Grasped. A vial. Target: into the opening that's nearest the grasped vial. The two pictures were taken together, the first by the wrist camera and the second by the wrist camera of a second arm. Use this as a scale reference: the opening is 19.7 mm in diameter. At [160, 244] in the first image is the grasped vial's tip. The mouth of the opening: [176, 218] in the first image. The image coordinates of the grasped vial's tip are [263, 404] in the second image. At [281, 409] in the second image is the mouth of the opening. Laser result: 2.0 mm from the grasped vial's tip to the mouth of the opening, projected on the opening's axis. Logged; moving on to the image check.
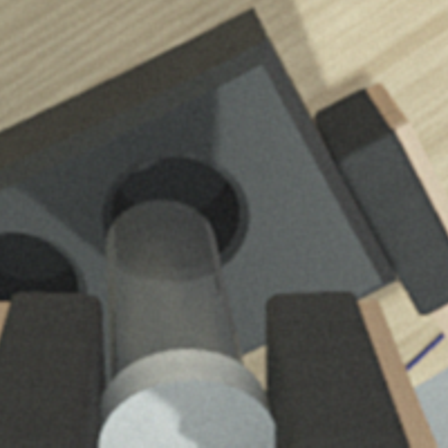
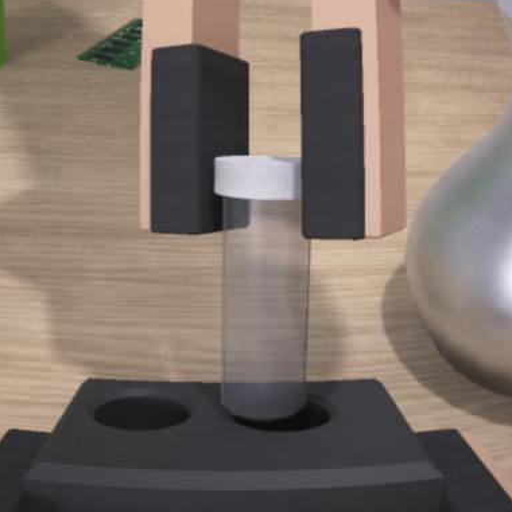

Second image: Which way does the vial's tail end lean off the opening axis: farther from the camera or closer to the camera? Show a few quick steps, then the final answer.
Tip at [263, 404]
30 mm back along its center line: [266, 261]
If it were straight, that would be at [263, 259]
The difference has a component of 1.5 px closer to the camera
At about 0.93 px/mm, that's 1.5 / 0.93 = 1.6 mm
Its tail end leans asin(1.6 / 30) = 3° that way, so its tip points farther from the camera
Final answer: closer
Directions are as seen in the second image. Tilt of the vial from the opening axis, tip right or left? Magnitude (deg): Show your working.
Tip at [263, 404]
30 mm back along its center line: [266, 261]
If it were straight, that would be at [263, 259]
The difference has a component of 2.7 px right
At about 5.29 px/mm, that's 2.7 / 5.29 = 0.5 mm
Its tail end leans asin(0.5 / 30) = 1° that way, so its tip points left
Final answer: left, 1°
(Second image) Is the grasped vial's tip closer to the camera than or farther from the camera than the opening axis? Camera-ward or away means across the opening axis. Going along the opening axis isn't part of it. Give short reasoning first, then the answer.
The second image: tip at [263, 404], opening at [281, 409]
The first image: tip at [160, 244], opening at [176, 218]
Let g be the gap along the axis, d the offset away from the second image's camera, and s the offset to the right in the second image
s ≈ -3.7 mm
In the second image it looks 0.9 mm out along the axis: 0.92 g + 0.4 d + 0.01 s = 0.9
In the first image it looks 3.8 mm out along the axis: 0.43 g - 0.85 d - 0.31 s = 3.8
Solving: g = 1.9 mm, d = -2.1 mm
Final answer: closer
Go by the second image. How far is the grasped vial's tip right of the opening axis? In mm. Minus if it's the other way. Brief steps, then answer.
Tip at [263, 404], opening at [281, 409]
Gap along the axis ≈ 2.0 mm
Pushed straight in, it lands at [263, 413]
Its miss has a component of 18.4 px left
Scale that way ≈ 4.98 px/mm
Offset = 18.4 / 4.98 = 3.7 mm
Final answer: -3.7
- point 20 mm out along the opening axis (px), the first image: [181, 279]
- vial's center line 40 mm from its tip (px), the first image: [181, 400]
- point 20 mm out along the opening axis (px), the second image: [282, 316]
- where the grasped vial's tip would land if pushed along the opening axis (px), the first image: [160, 238]
